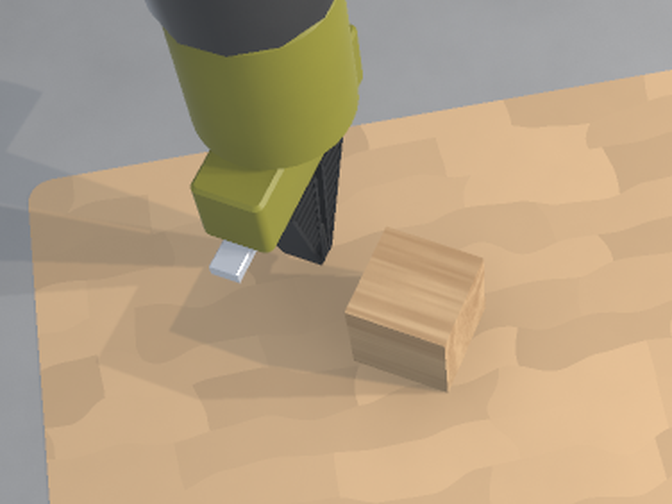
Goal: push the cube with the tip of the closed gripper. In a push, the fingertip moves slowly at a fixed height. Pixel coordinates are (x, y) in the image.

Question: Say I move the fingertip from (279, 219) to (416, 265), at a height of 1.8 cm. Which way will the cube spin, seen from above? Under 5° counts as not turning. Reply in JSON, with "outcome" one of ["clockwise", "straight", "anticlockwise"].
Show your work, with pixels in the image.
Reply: In the image, it goes mostly right.
The center of mass is at (417, 310).
The push's line passes above the center of mass.
Pushing right, above the center of mass, turns it clockwise.
Answer: {"outcome": "clockwise"}
